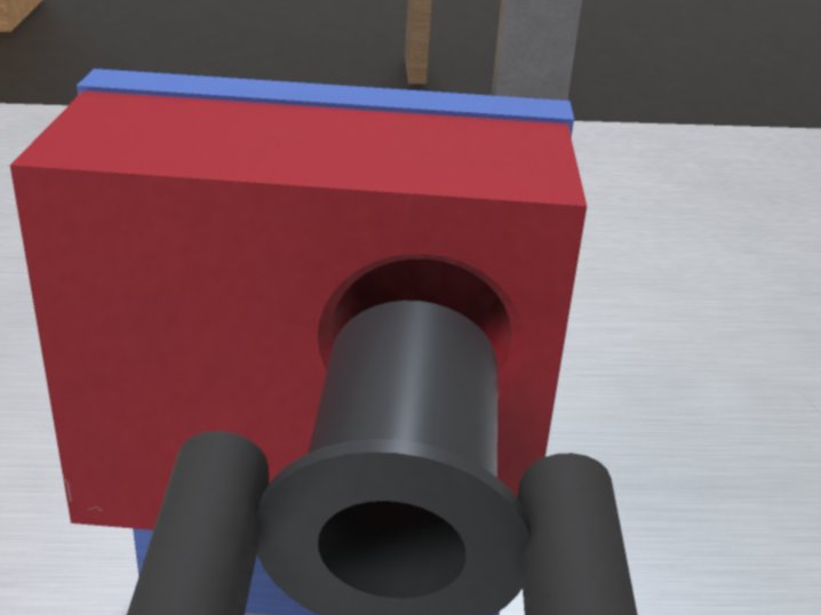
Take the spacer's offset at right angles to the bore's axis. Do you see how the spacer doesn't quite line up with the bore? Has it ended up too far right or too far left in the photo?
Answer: It's ended up too far left.

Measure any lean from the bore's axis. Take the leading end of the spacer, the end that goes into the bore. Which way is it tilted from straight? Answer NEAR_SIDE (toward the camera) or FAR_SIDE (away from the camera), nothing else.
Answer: NEAR_SIDE

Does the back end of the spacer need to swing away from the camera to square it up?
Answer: No

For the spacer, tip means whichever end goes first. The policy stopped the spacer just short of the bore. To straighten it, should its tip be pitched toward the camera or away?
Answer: Its tip should be pitched away from the camera.

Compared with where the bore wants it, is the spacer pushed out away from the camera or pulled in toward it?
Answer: Pulled in

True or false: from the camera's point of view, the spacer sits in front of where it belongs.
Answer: True

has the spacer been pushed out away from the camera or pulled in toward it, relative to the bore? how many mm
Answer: pulled in toward the camera, 2.7 mm

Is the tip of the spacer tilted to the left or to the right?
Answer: The tip is tilted to the right.

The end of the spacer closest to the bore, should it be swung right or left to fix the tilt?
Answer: It should be swung left.

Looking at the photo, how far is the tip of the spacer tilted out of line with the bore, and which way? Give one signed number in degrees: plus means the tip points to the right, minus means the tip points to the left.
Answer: 2°
